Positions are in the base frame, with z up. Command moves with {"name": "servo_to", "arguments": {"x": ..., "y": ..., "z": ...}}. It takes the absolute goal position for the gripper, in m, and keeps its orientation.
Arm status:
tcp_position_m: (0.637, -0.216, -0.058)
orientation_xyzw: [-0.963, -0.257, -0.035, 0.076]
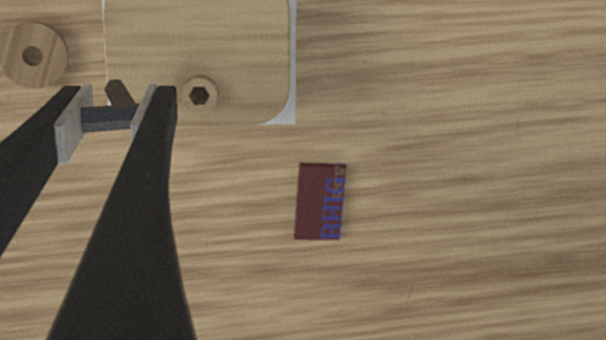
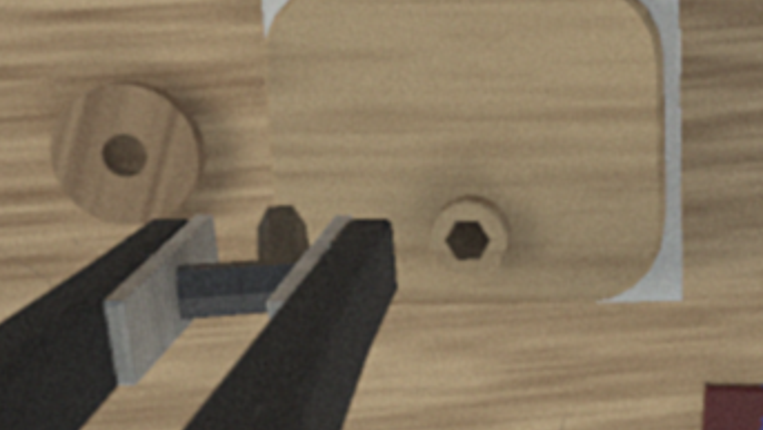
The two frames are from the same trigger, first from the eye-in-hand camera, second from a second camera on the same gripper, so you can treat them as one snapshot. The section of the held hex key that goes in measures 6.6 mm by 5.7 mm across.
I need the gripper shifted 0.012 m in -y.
{"name": "servo_to", "arguments": {"x": 0.637, "y": -0.228, "z": -0.058}}
